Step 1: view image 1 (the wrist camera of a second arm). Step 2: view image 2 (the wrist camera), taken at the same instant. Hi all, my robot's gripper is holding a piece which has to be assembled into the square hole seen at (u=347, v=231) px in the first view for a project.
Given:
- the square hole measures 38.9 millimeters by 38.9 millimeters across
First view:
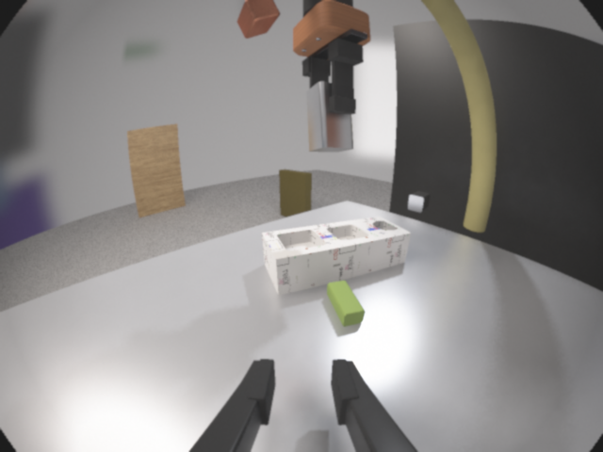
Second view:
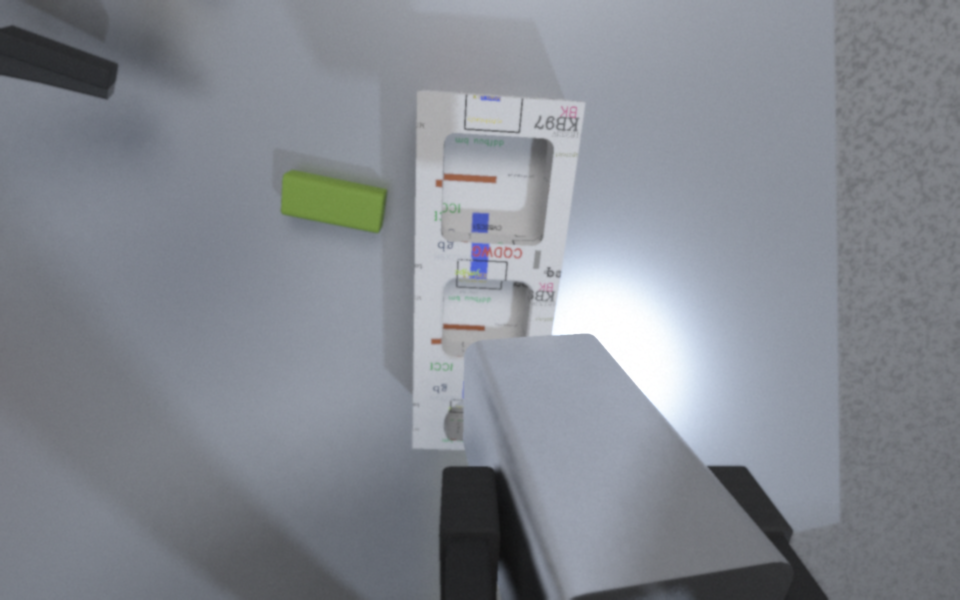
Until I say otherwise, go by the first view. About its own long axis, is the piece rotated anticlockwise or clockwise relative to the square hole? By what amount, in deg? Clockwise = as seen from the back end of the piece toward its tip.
3° anticlockwise

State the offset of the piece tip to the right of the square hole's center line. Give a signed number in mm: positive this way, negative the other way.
-22

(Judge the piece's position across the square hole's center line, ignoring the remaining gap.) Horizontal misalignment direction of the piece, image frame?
left

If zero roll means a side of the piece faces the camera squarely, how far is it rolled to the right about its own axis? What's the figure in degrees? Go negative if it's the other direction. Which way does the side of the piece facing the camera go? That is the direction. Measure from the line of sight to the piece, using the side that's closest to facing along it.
31

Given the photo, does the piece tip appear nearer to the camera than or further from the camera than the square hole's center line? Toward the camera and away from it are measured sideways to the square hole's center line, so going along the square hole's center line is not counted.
Nearer

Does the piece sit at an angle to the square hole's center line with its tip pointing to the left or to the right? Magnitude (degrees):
4° right

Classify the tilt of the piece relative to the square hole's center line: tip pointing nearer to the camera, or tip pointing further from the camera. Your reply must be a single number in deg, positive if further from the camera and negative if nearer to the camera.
-8

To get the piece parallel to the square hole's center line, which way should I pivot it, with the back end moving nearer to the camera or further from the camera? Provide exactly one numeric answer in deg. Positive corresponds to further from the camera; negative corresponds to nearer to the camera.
-8
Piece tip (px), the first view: x=330, y=150
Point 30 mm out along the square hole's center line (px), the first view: x=349, y=206
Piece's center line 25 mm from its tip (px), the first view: x=329, y=126
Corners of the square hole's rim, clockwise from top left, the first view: x=325, y=227, x=352, y=223, x=370, y=235, x=341, y=240
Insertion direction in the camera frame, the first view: [0.00, 0.92, 0.39]
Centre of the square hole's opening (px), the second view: x=485, y=321
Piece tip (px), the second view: x=529, y=395
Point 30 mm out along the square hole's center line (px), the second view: x=488, y=353
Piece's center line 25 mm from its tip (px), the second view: x=561, y=460
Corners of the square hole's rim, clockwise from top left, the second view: x=443, y=278, x=533, y=283, x=523, y=360, x=440, y=357
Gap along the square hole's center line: 91 mm
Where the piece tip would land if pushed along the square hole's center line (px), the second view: x=504, y=276
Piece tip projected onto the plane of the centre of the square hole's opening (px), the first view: x=328, y=232

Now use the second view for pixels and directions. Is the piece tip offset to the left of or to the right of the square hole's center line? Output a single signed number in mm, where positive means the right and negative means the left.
11

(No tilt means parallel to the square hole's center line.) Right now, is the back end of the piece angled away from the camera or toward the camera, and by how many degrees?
Away from the camera, 3 degrees

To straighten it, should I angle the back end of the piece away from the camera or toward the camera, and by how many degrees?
Toward the camera, 3 degrees
